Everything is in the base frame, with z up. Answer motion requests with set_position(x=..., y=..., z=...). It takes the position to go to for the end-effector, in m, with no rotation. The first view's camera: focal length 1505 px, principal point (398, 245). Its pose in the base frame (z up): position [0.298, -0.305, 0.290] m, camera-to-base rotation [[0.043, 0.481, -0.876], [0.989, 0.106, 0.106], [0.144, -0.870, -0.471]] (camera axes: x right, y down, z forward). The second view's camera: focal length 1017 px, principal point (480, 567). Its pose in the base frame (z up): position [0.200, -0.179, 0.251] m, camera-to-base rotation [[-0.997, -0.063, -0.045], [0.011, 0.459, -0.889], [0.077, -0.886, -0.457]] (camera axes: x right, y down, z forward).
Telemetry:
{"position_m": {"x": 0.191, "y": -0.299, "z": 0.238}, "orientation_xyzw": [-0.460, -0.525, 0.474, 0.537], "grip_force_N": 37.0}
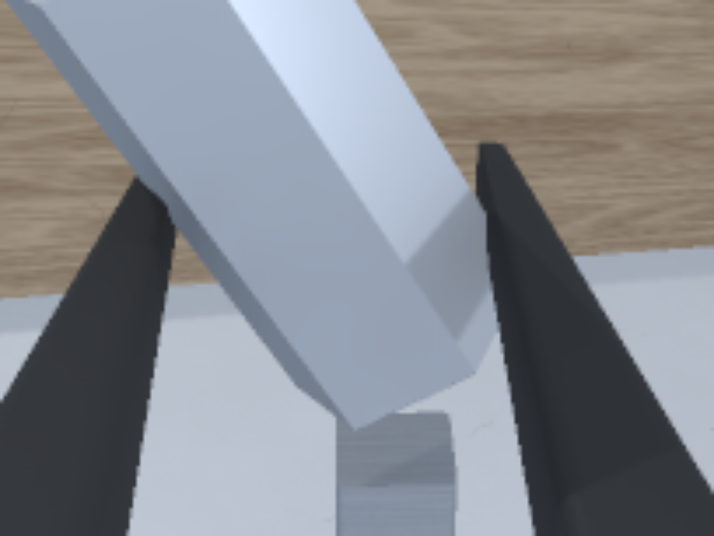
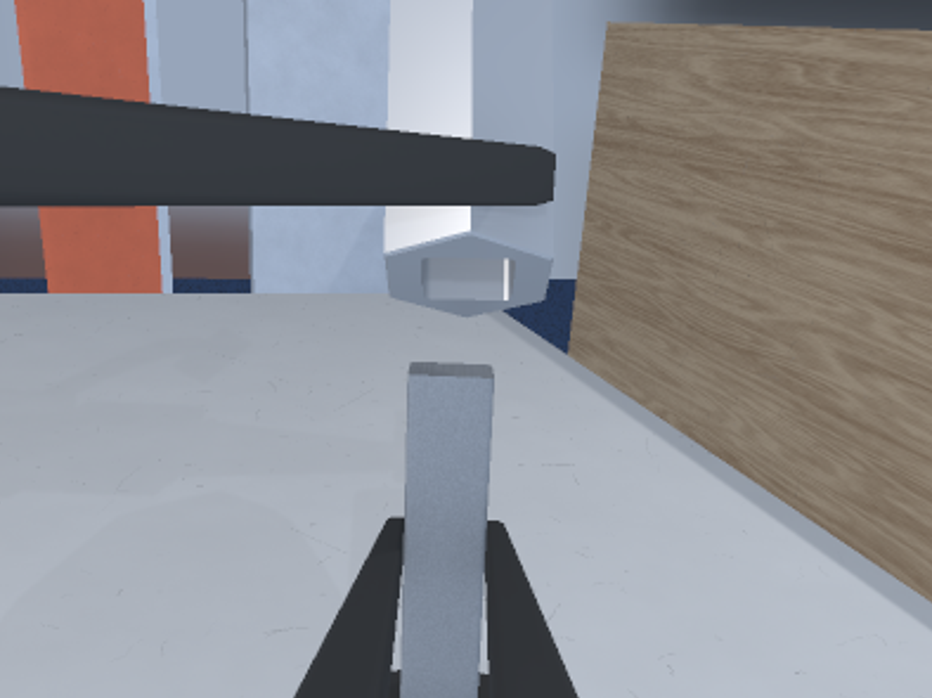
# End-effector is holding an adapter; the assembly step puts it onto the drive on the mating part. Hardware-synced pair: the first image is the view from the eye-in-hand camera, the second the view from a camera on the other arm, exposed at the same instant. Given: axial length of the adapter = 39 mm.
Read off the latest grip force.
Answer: 37.0 N

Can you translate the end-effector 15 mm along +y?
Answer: set_position(x=0.191, y=-0.284, z=0.238)
